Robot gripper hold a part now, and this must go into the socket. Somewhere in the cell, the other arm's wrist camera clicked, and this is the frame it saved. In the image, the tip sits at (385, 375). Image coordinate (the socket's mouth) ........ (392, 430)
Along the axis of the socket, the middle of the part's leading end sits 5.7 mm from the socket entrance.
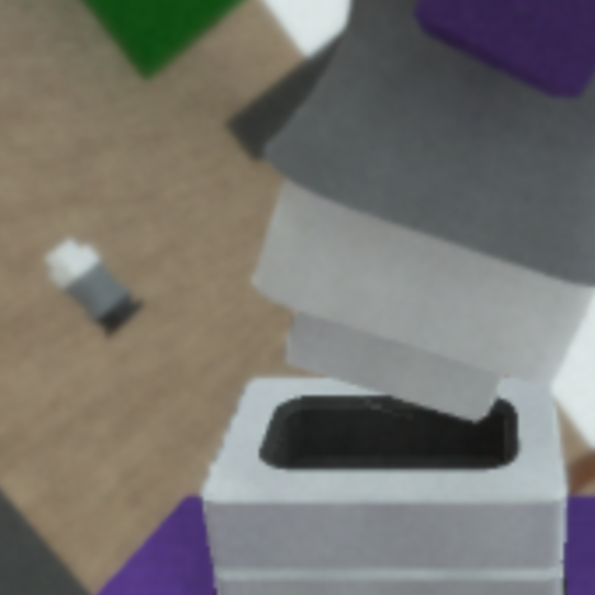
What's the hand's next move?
Swing the part's rear end 21.5° left and 2.2° toward the camera, pivoting on its tip. Twist it 3.4° clockwise, as seen from its rear end. Then push it straight in.
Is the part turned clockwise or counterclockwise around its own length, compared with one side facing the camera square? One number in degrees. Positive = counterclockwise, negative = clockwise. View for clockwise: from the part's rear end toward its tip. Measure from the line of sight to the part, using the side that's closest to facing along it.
8.4
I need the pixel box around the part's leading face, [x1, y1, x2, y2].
[284, 328, 480, 423]
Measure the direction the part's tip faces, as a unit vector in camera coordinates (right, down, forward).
[-0.36, 0.87, 0.34]
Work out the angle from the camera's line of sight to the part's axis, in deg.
63.7°
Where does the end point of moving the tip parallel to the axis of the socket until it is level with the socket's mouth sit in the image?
(388, 429)
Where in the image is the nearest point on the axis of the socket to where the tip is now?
(389, 376)
